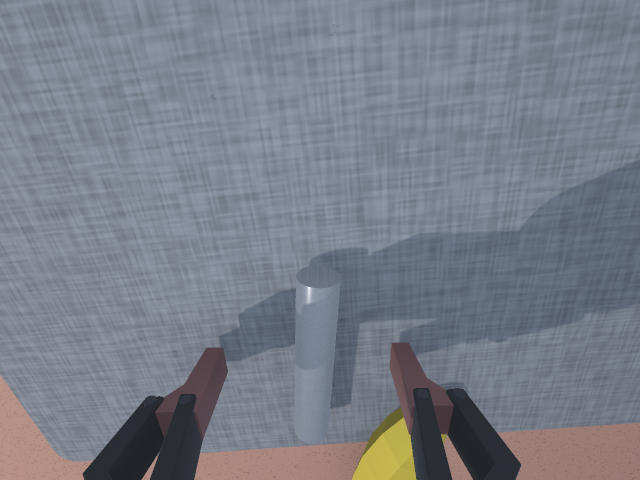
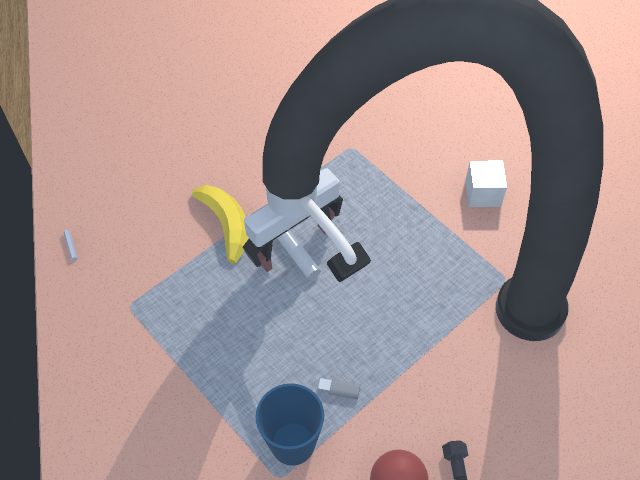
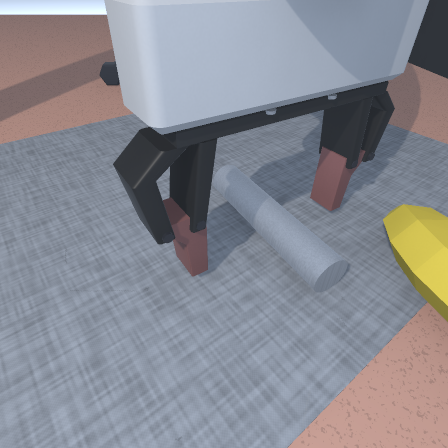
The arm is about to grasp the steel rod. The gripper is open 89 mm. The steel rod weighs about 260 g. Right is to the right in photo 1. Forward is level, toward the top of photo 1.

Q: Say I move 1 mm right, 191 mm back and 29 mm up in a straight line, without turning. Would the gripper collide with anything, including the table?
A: Yes
